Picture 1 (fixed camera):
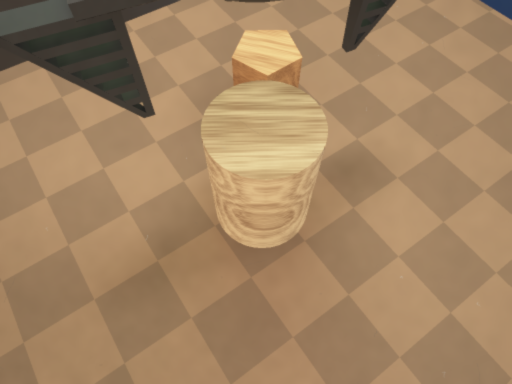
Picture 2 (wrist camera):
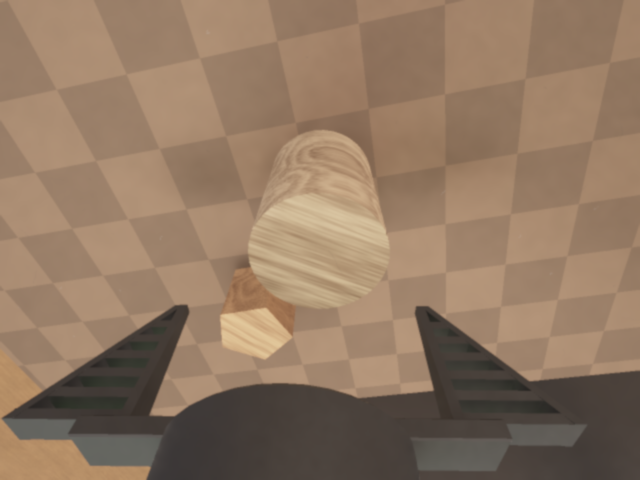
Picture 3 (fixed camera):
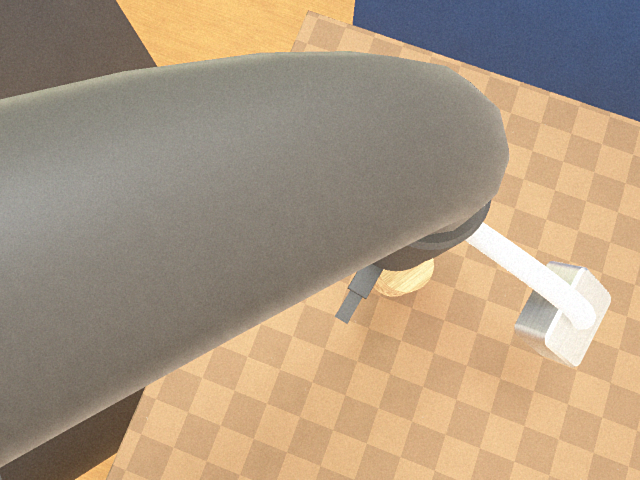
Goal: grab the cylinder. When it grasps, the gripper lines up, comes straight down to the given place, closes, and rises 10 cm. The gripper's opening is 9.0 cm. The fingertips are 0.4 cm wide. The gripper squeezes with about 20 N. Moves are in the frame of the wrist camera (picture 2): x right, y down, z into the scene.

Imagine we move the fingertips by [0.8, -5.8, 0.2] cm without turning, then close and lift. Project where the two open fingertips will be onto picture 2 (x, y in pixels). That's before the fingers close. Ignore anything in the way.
[209, 164] and [433, 164]

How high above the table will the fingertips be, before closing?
3.5 cm

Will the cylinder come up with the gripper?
No.

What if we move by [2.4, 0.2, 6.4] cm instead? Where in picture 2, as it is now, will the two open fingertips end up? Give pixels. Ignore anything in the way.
[270, 291] and [428, 292]

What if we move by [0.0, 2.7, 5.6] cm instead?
[225, 339] and [388, 340]

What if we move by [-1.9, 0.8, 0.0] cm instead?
[141, 329] and [366, 330]

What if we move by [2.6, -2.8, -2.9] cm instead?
[238, 238] and [523, 238]

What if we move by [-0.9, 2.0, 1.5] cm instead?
[181, 347] and [386, 348]

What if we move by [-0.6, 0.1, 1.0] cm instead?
[182, 305] and [393, 306]

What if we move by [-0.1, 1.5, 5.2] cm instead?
[221, 317] and [388, 318]
